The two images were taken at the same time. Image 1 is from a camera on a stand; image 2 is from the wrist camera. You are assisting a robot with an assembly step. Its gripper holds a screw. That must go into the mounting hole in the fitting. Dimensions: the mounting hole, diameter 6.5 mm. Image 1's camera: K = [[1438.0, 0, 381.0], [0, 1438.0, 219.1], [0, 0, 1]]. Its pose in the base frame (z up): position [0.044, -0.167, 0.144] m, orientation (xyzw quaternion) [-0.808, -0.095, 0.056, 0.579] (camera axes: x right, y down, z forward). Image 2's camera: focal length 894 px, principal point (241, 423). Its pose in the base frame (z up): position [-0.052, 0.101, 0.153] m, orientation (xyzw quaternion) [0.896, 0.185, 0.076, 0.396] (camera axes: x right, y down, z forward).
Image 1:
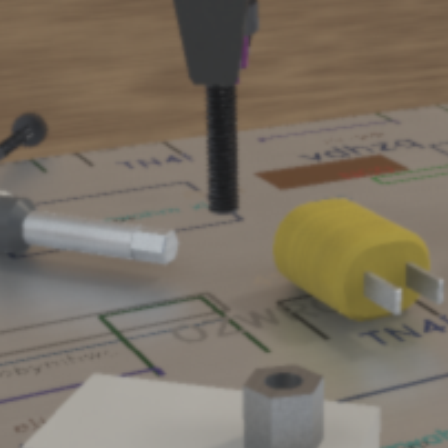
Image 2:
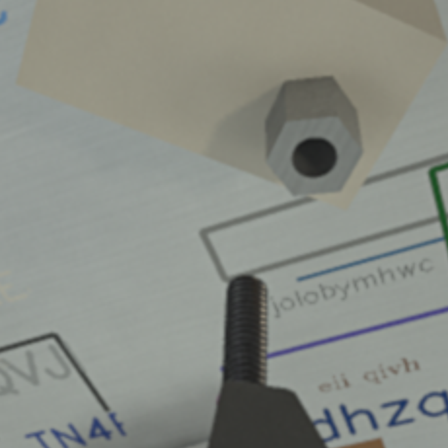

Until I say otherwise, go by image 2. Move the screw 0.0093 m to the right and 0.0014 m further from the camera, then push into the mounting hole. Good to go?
No. Swing the screw's tail end 3° nearer to the camera, pivoting on its tip. Then make that move, and guide it straight in.
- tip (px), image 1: (223, 209)
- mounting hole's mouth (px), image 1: (283, 381)
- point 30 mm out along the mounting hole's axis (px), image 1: (283, 210)
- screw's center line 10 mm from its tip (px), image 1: (222, 150)
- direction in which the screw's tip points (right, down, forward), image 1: [-0.02, 0.92, 0.38]
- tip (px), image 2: (246, 289)
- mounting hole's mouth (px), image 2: (314, 157)
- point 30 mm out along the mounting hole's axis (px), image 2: (325, 294)
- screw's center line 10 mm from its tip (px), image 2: (245, 350)
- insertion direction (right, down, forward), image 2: [0.01, -0.74, 0.67]
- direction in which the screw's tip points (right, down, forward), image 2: [0.02, -0.78, 0.63]
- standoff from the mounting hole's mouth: 0.0302 m
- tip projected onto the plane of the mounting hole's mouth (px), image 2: (248, 152)
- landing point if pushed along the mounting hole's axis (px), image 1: (226, 382)
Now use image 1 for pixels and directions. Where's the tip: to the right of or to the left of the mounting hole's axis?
left
